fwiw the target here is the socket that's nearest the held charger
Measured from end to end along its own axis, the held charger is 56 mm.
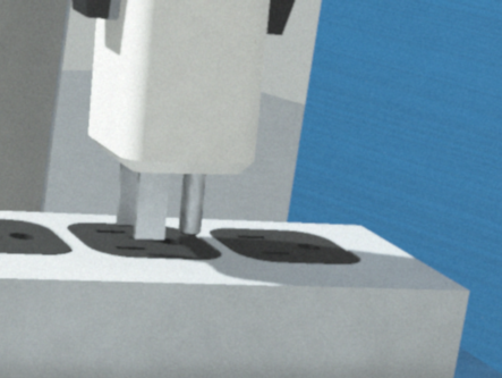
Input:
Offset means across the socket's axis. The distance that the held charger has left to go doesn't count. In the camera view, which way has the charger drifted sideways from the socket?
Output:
To the right

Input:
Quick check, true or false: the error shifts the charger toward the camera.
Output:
True

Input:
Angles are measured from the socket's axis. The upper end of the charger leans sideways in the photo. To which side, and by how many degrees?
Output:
Left, 3.0°

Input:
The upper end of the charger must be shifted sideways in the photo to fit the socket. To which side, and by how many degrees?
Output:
Right, 3.0°
